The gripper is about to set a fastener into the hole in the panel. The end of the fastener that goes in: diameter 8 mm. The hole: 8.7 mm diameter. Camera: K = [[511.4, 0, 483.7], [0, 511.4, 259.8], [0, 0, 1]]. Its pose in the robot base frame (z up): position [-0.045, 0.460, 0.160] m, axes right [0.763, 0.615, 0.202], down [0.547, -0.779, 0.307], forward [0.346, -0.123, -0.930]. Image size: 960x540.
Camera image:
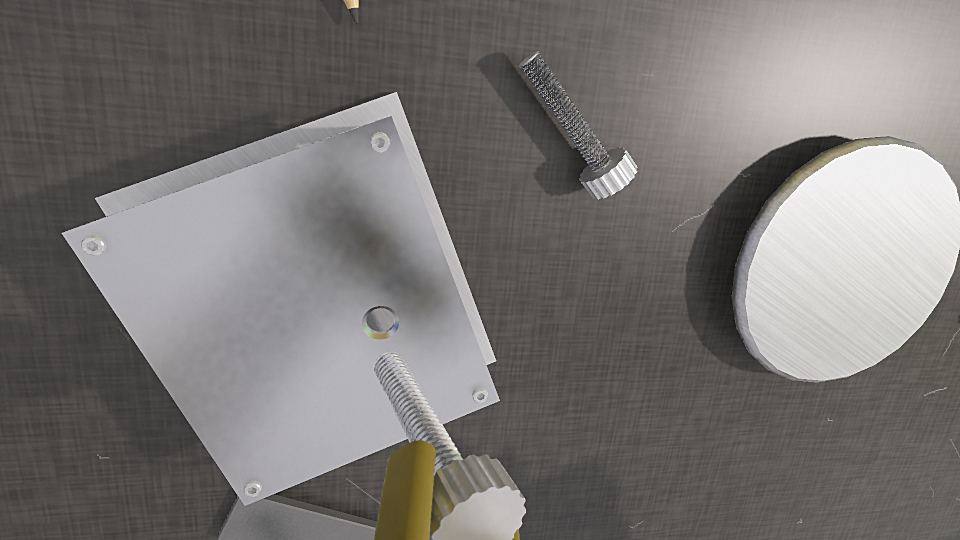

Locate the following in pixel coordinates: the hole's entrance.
(380, 322)
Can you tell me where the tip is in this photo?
(387, 363)
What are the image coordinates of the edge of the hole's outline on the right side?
(395, 322)
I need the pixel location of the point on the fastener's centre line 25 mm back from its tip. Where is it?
(422, 425)
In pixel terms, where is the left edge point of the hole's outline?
(366, 323)
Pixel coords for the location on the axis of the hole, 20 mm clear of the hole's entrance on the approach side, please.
(381, 354)
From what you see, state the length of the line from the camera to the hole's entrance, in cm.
16.1 cm
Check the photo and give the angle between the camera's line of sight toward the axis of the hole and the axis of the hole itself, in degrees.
25 degrees
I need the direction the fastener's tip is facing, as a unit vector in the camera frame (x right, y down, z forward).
[-0.45, -0.38, 0.80]
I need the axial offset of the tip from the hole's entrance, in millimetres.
26 mm
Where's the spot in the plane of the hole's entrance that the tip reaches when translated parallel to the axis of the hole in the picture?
(385, 322)
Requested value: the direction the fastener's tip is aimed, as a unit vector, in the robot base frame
[-0.28, -0.08, -0.96]
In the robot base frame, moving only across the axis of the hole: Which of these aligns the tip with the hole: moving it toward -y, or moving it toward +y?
-y
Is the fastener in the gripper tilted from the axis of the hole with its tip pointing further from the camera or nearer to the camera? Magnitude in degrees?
nearer, 6 degrees
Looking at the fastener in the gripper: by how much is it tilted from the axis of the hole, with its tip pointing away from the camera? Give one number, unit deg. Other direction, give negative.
-6
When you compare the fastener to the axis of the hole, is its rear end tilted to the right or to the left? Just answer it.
right
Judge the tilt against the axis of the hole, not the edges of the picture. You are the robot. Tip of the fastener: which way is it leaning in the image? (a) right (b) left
b
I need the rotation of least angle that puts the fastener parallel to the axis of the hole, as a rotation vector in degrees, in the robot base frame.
[5, -16, 0]
